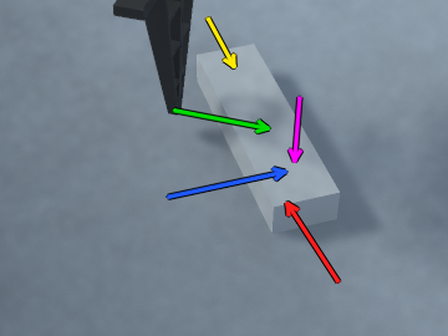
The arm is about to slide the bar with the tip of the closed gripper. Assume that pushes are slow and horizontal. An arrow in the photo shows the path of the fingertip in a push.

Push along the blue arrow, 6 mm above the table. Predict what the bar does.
It slides, and turns counterclockwise by about 20° (seen from above).
